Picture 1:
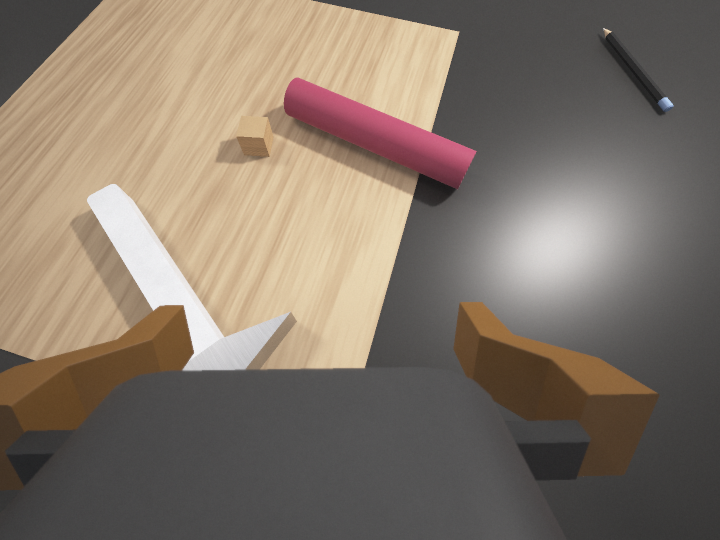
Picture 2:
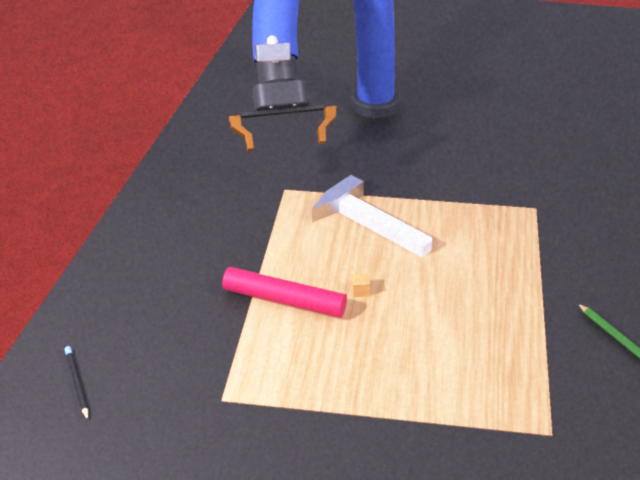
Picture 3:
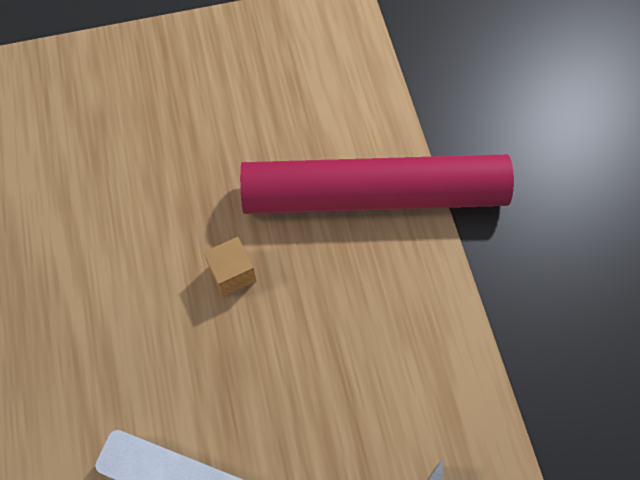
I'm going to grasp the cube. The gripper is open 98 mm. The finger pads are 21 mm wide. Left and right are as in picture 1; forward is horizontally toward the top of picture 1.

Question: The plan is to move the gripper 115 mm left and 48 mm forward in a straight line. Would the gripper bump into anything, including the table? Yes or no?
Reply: No
